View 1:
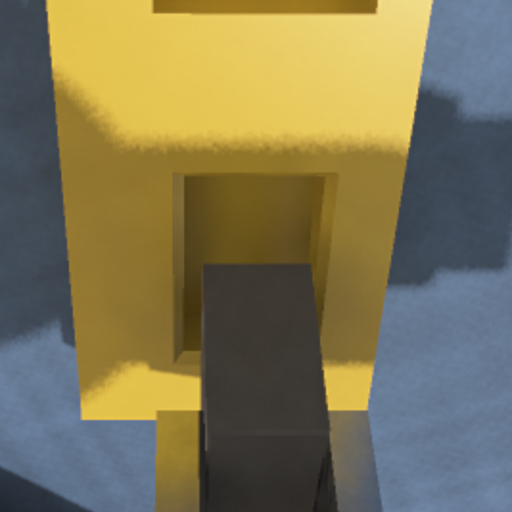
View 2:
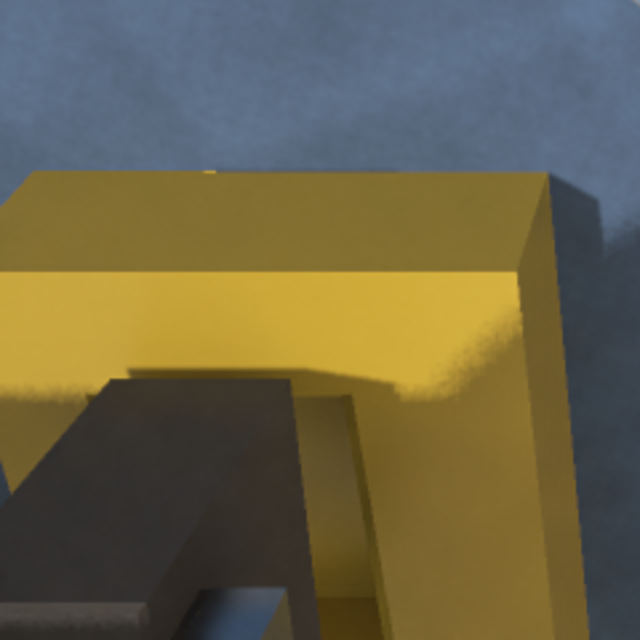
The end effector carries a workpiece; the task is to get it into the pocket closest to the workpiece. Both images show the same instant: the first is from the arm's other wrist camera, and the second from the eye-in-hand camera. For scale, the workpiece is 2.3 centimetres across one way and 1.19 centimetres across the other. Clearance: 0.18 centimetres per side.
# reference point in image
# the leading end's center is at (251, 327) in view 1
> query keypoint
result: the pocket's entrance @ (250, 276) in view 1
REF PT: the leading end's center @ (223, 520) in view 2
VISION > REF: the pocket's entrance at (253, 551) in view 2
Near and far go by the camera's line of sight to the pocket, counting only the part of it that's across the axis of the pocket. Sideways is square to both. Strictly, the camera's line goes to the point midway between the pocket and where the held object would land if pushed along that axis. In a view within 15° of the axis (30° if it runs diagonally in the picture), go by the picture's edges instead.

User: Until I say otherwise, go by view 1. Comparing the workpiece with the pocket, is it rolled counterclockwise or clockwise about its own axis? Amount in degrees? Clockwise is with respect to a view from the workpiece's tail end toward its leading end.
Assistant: 0.0°
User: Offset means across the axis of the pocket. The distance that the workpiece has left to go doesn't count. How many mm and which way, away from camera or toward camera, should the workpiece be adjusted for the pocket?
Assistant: 5.7 mm toward the camera.
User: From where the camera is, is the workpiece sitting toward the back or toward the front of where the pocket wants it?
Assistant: back
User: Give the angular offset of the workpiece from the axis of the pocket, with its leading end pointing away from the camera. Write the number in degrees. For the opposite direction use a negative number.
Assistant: -8.2
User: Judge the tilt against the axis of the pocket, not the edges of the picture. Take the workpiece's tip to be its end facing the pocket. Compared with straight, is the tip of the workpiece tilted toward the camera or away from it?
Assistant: The tip is tilted 8.2° toward the camera.
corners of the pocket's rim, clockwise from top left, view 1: (183, 182), (326, 182), (308, 358), (183, 357)
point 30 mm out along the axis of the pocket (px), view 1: (265, 479)
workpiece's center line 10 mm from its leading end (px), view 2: (160, 622)
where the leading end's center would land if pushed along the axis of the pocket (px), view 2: (236, 492)
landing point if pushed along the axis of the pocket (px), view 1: (250, 312)
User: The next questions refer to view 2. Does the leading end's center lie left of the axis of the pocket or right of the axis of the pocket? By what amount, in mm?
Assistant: 2.8 mm left
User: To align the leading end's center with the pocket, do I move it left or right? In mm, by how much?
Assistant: 2.8 mm right
